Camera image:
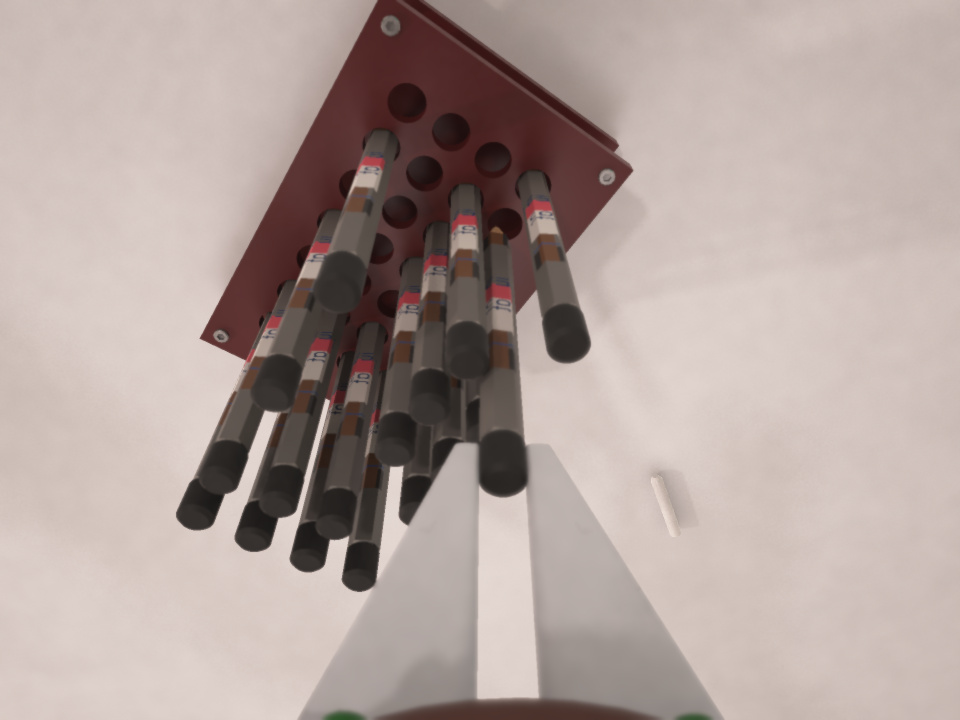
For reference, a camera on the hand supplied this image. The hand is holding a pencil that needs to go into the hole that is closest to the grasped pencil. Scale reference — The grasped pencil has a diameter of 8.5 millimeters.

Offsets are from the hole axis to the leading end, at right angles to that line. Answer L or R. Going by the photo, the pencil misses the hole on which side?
L
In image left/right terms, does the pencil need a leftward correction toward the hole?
No
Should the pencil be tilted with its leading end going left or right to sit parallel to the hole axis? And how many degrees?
1 deg left
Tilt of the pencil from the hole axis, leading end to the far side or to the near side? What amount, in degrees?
0 deg
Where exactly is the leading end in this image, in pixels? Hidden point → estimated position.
(495, 226)
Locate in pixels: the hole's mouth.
(505, 224)
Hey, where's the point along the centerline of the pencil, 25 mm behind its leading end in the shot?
(496, 266)
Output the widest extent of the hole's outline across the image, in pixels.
35
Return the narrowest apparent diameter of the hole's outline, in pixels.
32
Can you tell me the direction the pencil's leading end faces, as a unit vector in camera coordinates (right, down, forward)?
[0.01, -0.58, 0.81]
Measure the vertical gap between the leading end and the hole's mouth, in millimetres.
1
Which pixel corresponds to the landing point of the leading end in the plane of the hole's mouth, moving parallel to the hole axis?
(495, 225)
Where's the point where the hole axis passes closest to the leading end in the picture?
(505, 226)
